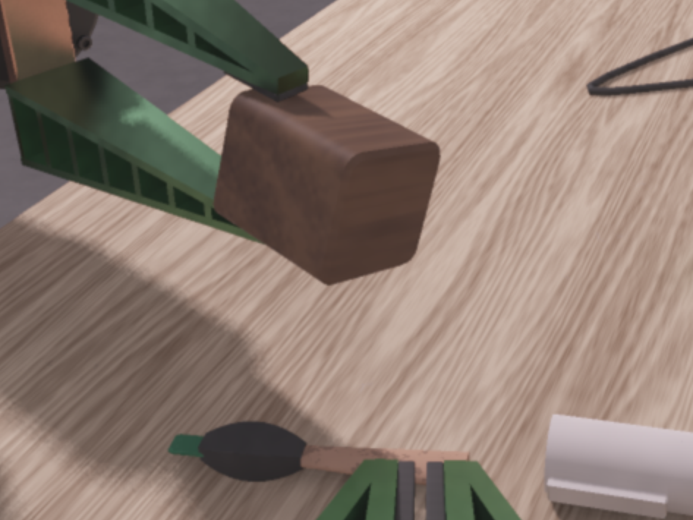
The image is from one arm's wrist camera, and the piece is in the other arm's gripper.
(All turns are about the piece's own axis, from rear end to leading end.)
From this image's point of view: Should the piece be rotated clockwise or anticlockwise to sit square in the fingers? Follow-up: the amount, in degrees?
anticlockwise, 16 degrees
